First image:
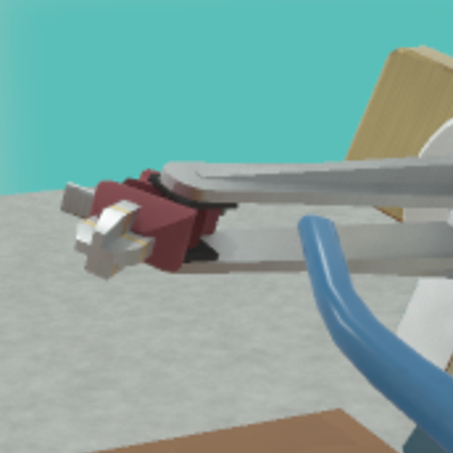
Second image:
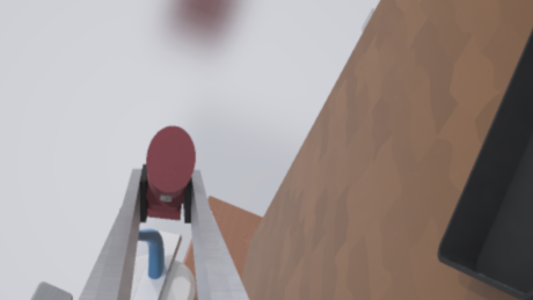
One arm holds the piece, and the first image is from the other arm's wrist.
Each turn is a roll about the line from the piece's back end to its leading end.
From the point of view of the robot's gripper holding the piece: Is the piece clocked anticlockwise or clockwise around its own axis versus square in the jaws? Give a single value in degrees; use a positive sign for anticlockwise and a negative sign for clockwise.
-5.3
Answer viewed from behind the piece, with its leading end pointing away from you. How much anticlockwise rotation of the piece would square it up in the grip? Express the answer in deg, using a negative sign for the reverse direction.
5.3
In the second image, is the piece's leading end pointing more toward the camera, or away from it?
away
